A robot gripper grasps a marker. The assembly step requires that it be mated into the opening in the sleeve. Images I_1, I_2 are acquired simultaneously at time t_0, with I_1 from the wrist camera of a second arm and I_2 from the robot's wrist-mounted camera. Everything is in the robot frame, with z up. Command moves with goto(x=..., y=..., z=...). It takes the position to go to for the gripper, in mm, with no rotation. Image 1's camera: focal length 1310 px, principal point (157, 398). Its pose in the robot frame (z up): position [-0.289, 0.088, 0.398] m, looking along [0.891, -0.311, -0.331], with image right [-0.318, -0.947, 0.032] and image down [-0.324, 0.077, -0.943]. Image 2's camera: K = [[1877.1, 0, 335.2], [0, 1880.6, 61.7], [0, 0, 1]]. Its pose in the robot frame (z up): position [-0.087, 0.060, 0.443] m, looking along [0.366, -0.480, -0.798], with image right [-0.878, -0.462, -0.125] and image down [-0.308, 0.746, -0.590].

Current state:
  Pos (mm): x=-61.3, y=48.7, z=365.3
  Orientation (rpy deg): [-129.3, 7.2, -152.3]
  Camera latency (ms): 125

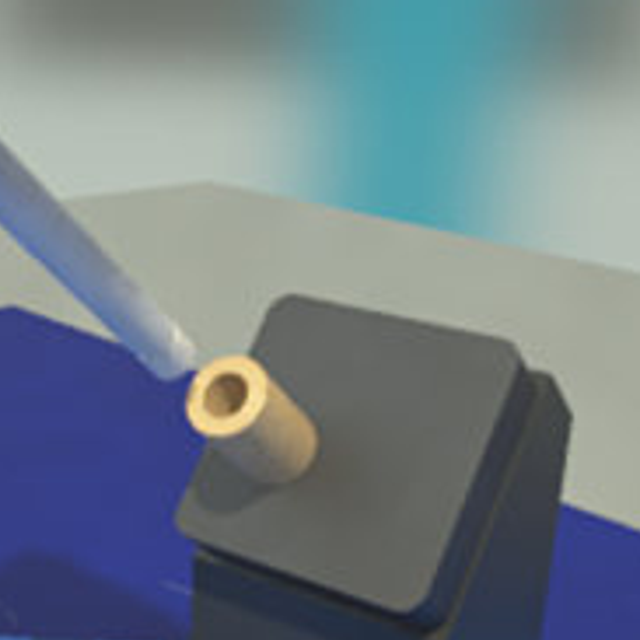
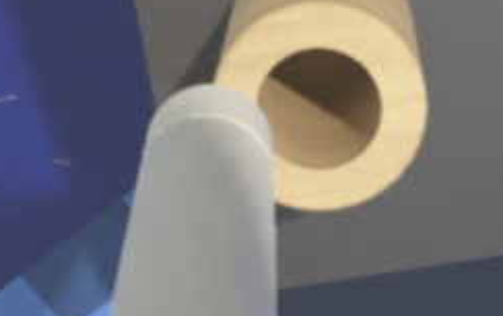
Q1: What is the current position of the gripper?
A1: x=-61.3, y=48.7, z=365.3

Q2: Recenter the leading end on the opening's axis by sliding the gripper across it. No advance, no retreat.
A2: goto(x=-69.7, y=44.3, z=364.0)
